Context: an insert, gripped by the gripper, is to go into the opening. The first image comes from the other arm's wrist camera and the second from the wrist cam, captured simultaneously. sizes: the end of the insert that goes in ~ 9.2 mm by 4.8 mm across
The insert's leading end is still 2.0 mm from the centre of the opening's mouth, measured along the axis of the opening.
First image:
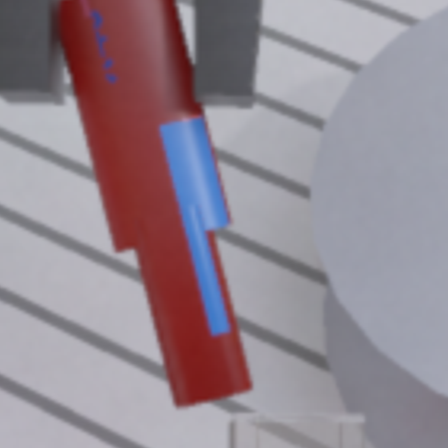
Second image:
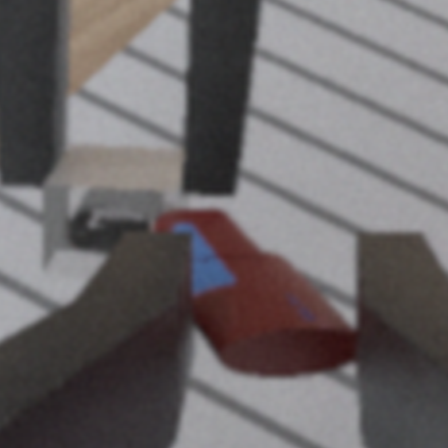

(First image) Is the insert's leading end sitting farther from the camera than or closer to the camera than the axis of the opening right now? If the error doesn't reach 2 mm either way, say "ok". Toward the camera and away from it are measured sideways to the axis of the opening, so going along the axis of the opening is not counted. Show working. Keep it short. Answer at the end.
The first image: tip at [214, 399], opening at [298, 417]
The second image: tip at [192, 228], opening at [109, 233]
Let g be the gap along the axis, d the offset away from the first image's camera, and s the offset to the right in the first image
s ≈ -9.5 mm
In the first image it looks 1.9 mm out along the axis: 1.0 g + 0.1 d = 1.9
In the second image it looks -4.3 mm out along the axis: 0.26 g + 0.87 d + 0.41 s = -4.3
Solving: g = 2.0 mm, d = -1.1 mm
Answer: ok
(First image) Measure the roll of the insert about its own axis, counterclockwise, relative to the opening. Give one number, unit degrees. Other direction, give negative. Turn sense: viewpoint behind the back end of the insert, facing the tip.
3
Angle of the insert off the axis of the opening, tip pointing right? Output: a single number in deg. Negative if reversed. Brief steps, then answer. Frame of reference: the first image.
Tip at [214, 399]
30 mm back along its center line: [147, 137]
If it were straight, that would be at [217, 129]
The difference has a component of 69.2 px left
At about 9.05 px/mm, that's 69.2 / 9.05 = 7.6 mm
Its back end leans asin(7.6 / 30) = 15° that way, so its tip points right
Answer: 15
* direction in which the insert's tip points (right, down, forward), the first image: [0.24, 0.97, 0.09]
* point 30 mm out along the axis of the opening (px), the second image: [74, 307]
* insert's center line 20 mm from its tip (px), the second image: [230, 274]
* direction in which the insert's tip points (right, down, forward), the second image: [-0.25, -0.20, 0.95]
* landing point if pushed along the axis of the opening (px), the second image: [193, 224]
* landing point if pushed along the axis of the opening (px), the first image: [214, 417]
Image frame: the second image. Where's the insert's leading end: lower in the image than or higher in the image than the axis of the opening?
higher
